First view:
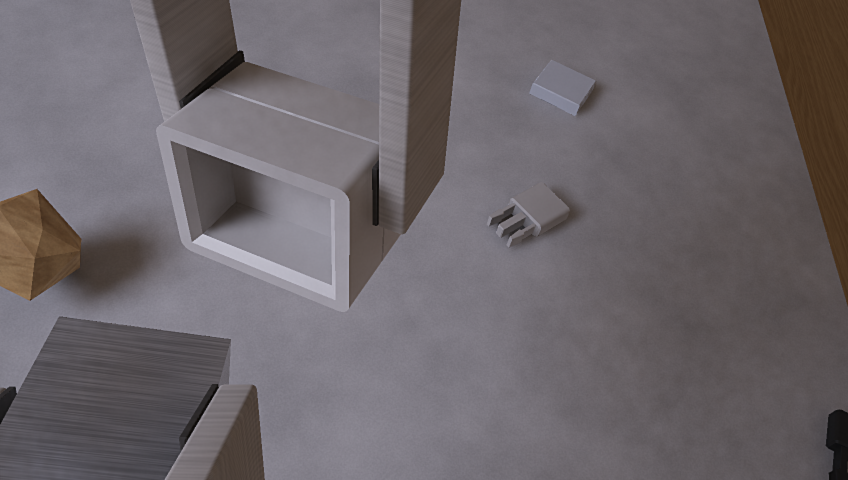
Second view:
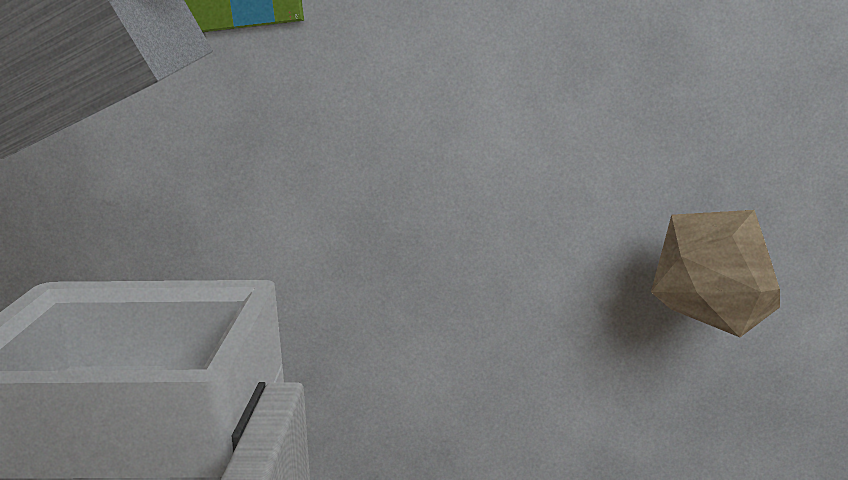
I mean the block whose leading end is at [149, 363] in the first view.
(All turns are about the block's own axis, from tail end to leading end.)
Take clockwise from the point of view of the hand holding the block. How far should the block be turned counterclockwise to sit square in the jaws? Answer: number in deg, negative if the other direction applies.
13

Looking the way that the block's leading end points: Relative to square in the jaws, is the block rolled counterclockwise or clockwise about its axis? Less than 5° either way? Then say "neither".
clockwise

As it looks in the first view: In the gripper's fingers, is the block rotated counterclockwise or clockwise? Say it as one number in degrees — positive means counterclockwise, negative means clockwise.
-13
